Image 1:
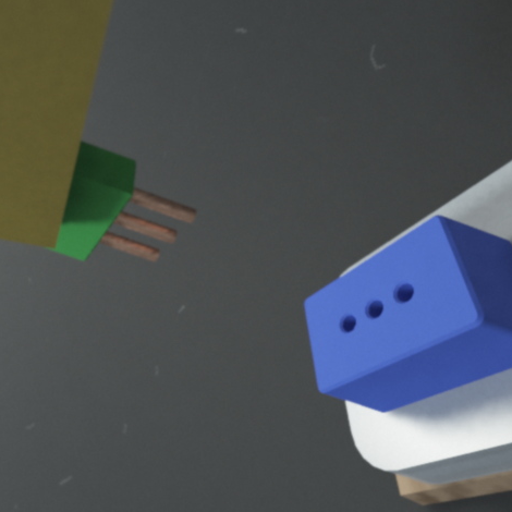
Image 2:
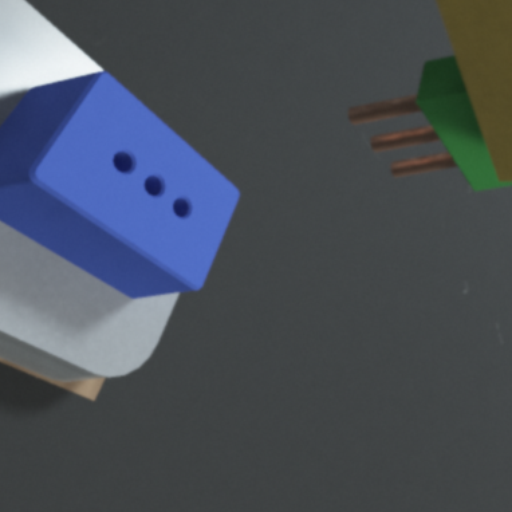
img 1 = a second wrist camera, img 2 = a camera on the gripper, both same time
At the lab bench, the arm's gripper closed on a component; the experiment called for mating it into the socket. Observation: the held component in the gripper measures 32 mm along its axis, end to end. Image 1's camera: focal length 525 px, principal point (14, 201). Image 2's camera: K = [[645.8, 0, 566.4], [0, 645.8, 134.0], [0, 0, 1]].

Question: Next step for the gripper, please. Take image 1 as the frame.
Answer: It's lined up and straight, so slide it straight in.
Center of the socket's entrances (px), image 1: (374, 308)
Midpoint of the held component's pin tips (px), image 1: (173, 236)
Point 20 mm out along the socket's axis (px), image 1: (247, 263)
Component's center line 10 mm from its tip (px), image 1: (106, 213)
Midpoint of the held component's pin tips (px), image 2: (374, 143)
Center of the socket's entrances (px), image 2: (155, 185)
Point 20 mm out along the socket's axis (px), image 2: (291, 159)
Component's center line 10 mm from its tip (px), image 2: (453, 129)
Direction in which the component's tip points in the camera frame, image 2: [-0.96, 0.17, 0.21]
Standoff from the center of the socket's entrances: 31.3 mm
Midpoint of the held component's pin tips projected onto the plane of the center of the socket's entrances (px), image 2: (154, 185)
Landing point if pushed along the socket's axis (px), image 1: (374, 307)
